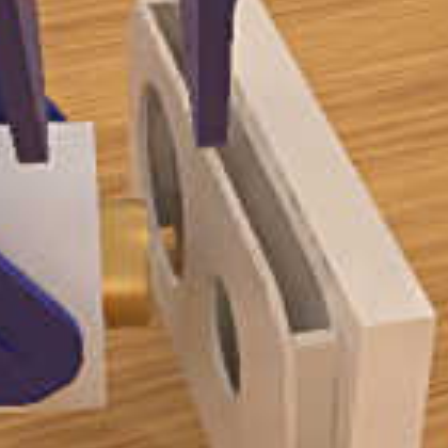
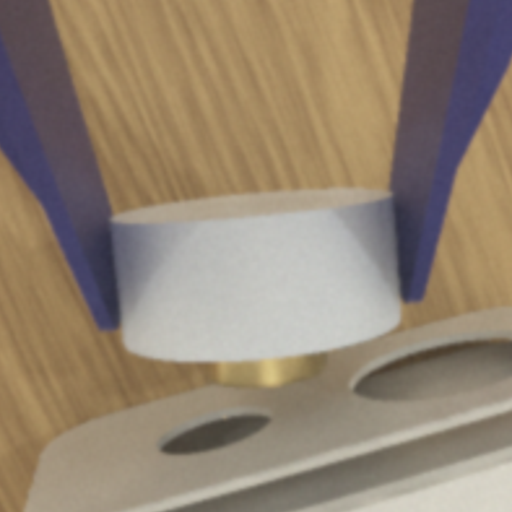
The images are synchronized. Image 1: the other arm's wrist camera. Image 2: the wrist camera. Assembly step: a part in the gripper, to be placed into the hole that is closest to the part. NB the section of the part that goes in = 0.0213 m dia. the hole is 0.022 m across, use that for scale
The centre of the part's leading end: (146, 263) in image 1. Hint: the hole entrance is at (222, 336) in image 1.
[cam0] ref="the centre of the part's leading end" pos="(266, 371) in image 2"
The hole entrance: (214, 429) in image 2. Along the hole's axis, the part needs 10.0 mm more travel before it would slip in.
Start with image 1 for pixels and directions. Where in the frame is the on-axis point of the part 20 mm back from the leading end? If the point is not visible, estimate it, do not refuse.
(24, 268)
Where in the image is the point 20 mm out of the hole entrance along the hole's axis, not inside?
(102, 354)
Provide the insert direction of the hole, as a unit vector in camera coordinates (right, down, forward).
[0.96, -0.14, 0.22]
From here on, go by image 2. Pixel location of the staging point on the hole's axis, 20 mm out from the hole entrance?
(184, 325)
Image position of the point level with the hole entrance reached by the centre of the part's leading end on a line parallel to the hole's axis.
(280, 425)
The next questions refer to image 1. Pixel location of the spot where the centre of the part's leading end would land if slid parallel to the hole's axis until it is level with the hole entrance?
(206, 254)
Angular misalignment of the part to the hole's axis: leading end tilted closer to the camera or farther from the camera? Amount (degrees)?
closer, 7°
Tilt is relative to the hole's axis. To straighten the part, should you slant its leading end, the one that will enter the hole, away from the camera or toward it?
away
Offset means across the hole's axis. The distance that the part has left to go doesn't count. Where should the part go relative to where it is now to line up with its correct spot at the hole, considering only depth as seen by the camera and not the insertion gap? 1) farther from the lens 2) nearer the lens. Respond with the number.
2
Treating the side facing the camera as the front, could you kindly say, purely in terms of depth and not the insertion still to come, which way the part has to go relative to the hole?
Toward the front
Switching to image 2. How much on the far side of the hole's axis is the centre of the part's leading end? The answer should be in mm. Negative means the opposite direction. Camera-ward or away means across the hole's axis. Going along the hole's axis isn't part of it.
-8.1
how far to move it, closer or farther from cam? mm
farther, 8.1 mm
